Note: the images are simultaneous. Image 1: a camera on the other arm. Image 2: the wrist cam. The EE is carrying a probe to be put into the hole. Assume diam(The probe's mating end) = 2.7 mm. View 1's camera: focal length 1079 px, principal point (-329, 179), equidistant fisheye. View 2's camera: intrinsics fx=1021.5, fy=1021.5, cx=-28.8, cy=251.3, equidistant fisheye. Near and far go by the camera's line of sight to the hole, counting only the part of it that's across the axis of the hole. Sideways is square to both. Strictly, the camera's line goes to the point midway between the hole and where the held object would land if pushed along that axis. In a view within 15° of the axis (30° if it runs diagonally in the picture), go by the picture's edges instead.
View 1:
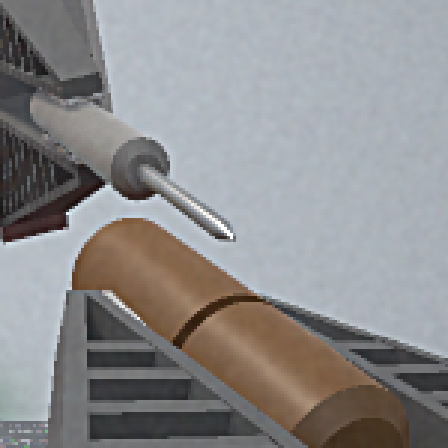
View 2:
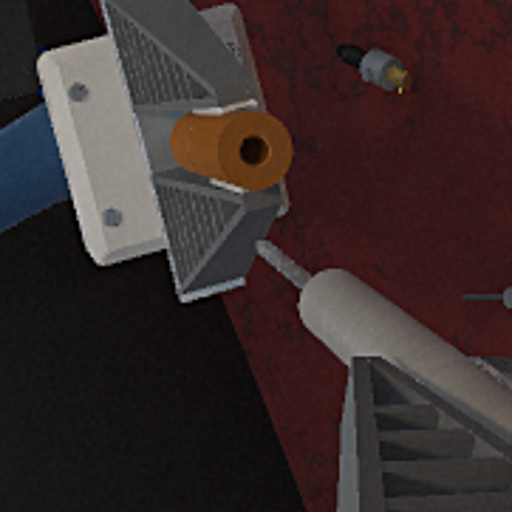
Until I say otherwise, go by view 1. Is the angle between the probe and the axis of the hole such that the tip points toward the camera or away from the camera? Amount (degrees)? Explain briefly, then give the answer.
Tip at (234, 239)
50 mm back along its center line: (116, 151)
If it were straight, that would be at (87, 148)
The difference has a component of 24.9 px away from the camera
At about 5.48 px/mm, that's 24.9 / 5.48 = 4.5 mm
Its tail end leans asin(4.5 / 50) = 5° that way, so its tip points toward the camera
Answer: toward, 5 degrees

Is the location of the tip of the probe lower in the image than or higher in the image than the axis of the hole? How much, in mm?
higher, 10.9 mm

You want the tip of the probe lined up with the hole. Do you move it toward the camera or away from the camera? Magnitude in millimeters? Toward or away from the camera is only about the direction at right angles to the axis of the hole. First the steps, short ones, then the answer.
View 1: tip at (234, 239), hole at (125, 275)
View 2: tip at (257, 242), hole at (255, 151)
Let g be the gap along the axis, d the offset away from view 1's camera, and s the offset downward in view 1
s ≈ -10.9 mm
In view 1 it looks -7.7 mm out along the axis: 0.51 g - 0.86 d - 0.07 s = -7.7
In view 2 it looks 2.9 mm out along the axis: 0.26 g + 0.77 d + 0.59 s = 2.9
Solving: g = 2.4 mm, d = 11.3 mm
Answer: toward, 11.3 mm
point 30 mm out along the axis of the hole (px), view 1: (42, 205)
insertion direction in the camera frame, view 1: [0.00, 0.24, -0.97]
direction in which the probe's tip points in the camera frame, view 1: [-0.10, 0.23, -0.97]
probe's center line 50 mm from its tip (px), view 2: (365, 330)
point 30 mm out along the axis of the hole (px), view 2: (307, 160)
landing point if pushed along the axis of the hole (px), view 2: (253, 240)
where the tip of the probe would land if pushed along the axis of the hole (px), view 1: (243, 245)

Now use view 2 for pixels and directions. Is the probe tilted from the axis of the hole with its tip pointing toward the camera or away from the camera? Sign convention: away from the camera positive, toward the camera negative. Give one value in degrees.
-3
